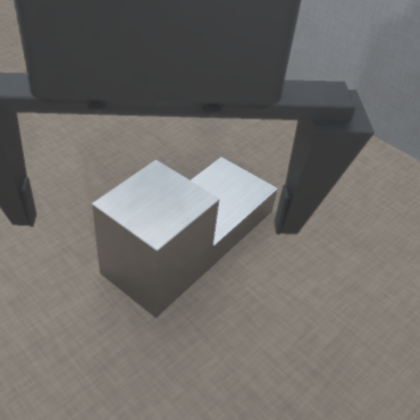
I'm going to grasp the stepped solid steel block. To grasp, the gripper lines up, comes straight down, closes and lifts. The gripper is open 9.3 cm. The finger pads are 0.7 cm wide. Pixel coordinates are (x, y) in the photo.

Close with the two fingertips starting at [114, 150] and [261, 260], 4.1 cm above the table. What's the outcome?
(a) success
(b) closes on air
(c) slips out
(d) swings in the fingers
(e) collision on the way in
a
